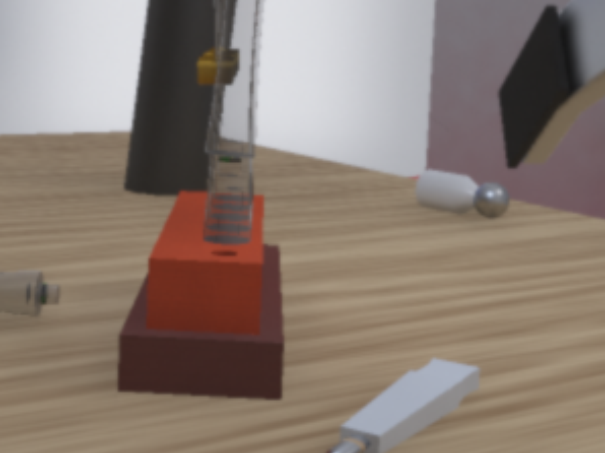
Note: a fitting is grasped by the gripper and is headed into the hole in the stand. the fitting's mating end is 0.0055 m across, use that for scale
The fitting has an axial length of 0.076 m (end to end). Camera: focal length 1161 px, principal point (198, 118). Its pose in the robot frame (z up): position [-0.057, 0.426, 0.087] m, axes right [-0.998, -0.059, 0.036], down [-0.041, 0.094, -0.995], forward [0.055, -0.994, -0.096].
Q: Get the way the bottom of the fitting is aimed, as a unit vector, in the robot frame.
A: [0.06, 0.02, -1.00]
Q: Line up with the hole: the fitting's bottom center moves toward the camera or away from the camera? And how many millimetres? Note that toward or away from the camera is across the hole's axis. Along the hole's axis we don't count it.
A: Unclear from this view: somewhere between 10.0 mm toward and 0.0 mm. A closer look or another angle would help.
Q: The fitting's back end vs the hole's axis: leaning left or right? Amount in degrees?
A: Right, 3°
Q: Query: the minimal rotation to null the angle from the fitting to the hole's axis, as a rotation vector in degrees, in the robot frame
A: [-1, 3, 0]
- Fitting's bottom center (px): (228, 175)
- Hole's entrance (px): (224, 253)
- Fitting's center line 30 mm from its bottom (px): (240, 48)
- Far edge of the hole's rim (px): (224, 250)
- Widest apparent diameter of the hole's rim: 27 px
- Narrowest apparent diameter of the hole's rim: 6 px
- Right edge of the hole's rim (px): (237, 253)
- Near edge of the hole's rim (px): (224, 256)
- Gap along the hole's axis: 18.1 mm
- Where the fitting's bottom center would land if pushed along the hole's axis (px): (225, 250)
